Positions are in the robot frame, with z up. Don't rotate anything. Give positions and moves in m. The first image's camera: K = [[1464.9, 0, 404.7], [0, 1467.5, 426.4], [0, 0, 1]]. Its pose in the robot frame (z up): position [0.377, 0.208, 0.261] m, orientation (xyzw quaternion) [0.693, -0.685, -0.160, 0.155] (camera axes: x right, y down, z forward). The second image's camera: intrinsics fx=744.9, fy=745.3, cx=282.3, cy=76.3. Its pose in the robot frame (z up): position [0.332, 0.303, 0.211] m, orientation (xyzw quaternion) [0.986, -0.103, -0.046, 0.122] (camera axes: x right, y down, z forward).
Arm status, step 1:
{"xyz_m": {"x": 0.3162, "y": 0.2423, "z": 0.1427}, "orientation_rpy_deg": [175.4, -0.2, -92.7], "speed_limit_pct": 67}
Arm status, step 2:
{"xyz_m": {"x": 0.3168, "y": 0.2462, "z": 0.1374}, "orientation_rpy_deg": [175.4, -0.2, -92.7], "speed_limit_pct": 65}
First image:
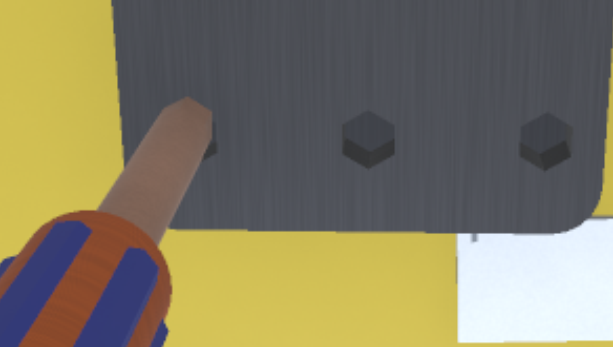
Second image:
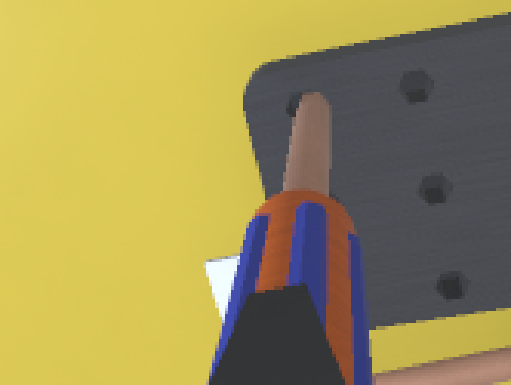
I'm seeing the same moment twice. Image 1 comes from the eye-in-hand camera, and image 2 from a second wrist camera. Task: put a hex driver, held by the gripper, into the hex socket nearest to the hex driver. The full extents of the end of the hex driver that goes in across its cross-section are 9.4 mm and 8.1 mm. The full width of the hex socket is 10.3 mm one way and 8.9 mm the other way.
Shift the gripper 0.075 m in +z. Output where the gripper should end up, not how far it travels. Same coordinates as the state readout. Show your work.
Now at {"x": 0.3168, "y": 0.2462, "z": 0.1374}
Move by {"x": 0.0000, "y": 0.0000, "z": 0.0750}
x: 0.3168 + 0.0000 = 0.3168
y: 0.2462 + 0.0000 = 0.2462
z: 0.1374 + 0.0750 = 0.2124
Final answer: {"x": 0.3168, "y": 0.2462, "z": 0.2124}
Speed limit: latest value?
65%
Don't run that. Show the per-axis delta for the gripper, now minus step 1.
{"x": 0.0006, "y": 0.0039, "z": -0.0053}
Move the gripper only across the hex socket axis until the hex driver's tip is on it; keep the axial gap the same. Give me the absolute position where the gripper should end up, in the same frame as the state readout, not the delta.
{"x": 0.3140, "y": 0.2461, "z": 0.1374}
